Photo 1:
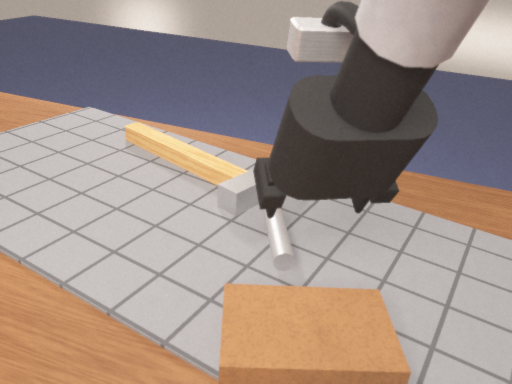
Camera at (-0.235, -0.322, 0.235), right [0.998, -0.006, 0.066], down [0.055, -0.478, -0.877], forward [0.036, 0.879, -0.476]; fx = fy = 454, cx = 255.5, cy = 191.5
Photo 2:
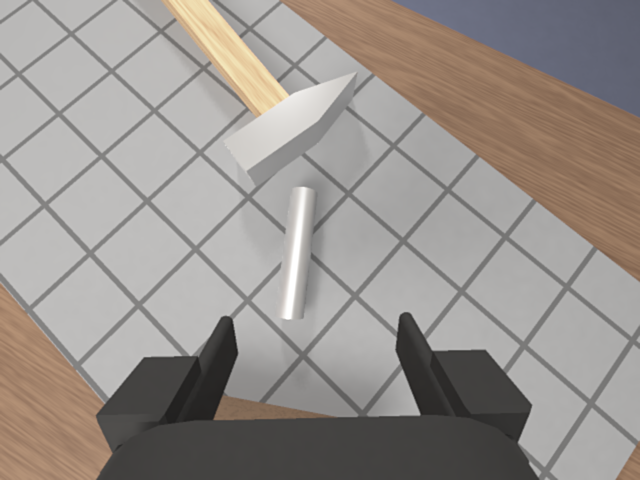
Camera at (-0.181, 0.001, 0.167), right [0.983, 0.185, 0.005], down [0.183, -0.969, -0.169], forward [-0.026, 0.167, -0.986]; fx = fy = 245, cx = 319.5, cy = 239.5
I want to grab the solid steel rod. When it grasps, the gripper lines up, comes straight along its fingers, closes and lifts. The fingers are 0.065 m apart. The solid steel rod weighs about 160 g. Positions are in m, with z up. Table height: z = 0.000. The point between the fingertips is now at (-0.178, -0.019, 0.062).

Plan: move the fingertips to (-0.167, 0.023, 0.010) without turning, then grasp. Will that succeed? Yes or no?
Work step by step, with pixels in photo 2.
Open fingertips: (295, 253) and (396, 251)
Their height above the table: 0.010 m
Way in: a finger hits the solid steel rod at (290, 277).
Answer: No

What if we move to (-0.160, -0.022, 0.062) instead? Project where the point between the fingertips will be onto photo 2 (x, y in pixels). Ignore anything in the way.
(358, 349)

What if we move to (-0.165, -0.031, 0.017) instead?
(334, 342)

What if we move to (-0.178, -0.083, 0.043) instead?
(289, 473)

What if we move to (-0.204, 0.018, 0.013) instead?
(288, 249)

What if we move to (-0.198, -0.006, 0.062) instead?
(274, 290)

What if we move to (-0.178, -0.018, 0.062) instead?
(316, 328)
